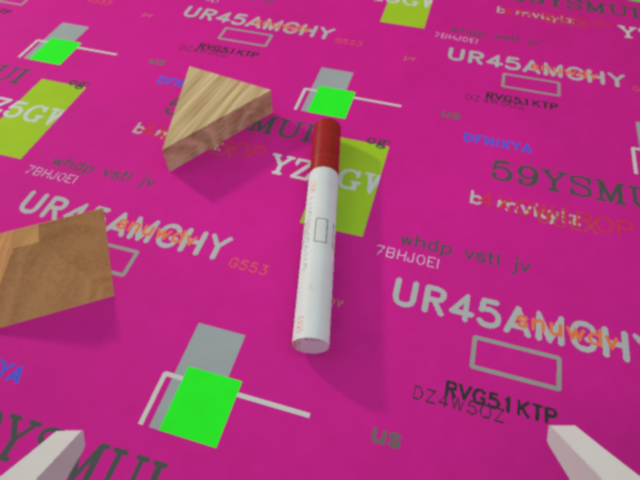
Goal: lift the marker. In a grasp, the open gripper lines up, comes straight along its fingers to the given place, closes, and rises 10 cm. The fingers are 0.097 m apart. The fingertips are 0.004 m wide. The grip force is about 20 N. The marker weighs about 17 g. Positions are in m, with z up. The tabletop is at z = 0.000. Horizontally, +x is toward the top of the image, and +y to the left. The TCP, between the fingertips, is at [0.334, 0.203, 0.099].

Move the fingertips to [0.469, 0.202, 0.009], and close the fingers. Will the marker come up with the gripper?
Yes
